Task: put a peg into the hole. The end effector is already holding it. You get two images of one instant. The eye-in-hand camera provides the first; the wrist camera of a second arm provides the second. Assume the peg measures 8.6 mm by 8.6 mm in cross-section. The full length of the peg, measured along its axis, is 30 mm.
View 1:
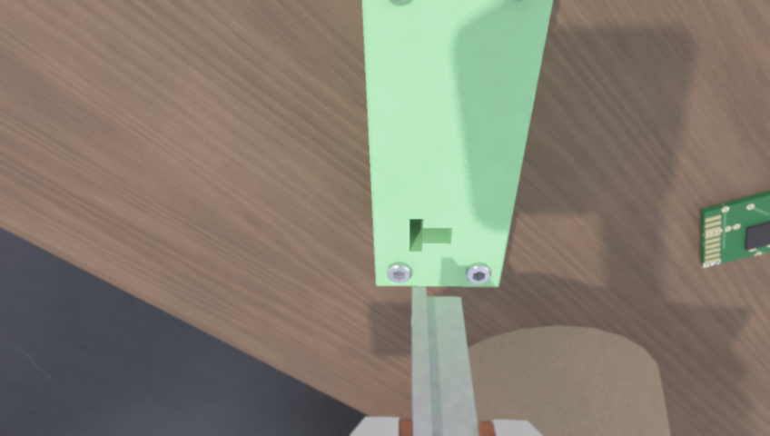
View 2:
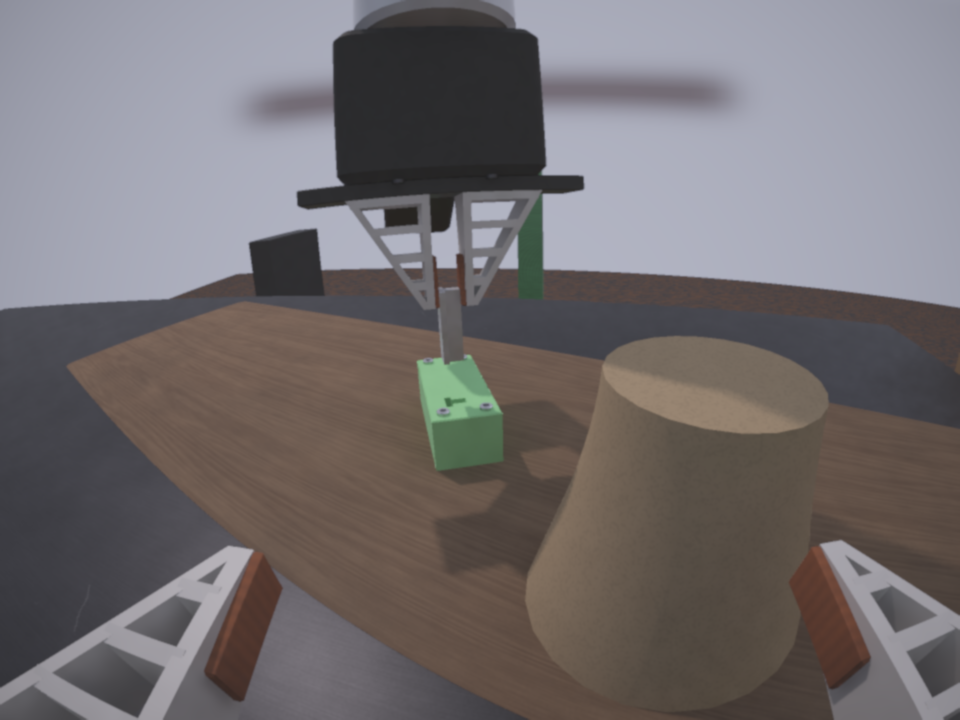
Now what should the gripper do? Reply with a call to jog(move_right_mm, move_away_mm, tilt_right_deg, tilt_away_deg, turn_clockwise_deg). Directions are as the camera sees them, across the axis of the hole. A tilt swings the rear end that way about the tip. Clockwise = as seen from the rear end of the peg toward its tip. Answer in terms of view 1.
jog(0.0, -0.2, 0, 0, 0)
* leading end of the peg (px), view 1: (435, 302)
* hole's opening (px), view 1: (430, 235)
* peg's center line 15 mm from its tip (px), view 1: (440, 377)
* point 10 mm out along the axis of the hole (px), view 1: (433, 267)
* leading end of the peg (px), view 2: (453, 360)
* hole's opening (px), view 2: (455, 401)
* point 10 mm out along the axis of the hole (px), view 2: (454, 380)
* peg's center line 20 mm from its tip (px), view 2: (449, 314)
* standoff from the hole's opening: 19 mm
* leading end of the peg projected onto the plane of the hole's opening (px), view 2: (455, 401)
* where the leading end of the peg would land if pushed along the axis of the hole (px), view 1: (430, 236)
